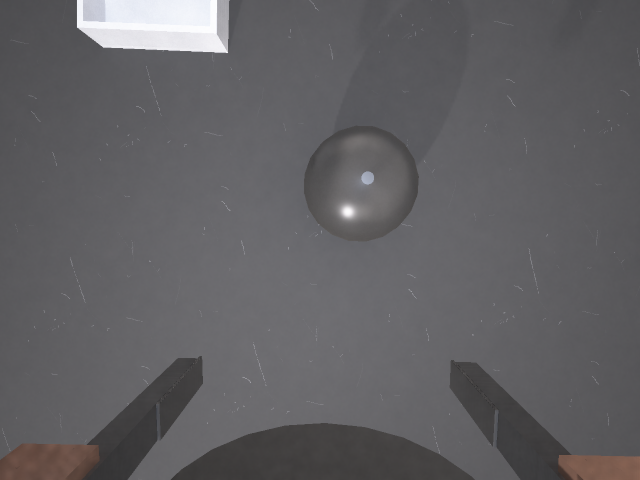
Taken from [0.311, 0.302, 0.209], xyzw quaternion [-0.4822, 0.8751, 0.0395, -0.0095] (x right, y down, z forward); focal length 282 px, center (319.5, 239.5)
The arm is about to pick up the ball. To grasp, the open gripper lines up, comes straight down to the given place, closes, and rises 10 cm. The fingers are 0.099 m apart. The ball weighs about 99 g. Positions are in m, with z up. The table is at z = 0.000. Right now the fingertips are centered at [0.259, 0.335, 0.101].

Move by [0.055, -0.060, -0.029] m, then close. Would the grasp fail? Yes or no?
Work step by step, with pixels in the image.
Open fingertips: [267, 181] and [474, 182]
Their height above the table: 0.072 m
Way in: clear.
Between the pads: nothing. They close 0.004 m short of it.
Answer: Yes

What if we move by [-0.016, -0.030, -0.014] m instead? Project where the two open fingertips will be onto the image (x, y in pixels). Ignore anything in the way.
[290, 347] and [514, 350]

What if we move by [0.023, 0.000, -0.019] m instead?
[193, 308] and [406, 310]

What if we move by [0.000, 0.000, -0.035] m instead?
[231, 333] and [420, 336]

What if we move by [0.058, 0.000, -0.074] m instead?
[203, 237] and [354, 238]

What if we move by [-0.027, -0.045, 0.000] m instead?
[331, 367] and [584, 371]

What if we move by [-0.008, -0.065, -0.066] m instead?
[341, 270] and [501, 271]

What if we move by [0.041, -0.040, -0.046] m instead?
[257, 226] and [438, 227]

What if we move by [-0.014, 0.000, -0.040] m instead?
[248, 351] and [430, 354]
